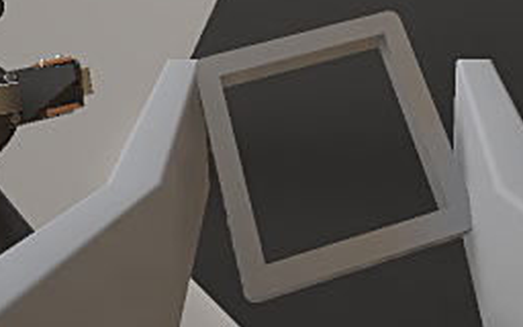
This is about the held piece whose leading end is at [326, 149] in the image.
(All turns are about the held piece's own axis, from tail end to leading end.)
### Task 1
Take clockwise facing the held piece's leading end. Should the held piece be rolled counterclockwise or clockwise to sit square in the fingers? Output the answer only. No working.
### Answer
Counterclockwise

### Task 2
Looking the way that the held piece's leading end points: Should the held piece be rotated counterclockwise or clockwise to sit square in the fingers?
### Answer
Clockwise

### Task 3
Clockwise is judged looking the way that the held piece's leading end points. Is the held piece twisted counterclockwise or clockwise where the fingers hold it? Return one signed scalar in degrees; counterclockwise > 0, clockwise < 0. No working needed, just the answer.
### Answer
17

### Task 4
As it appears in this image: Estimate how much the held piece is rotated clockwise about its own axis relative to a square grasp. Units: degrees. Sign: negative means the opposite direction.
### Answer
-17
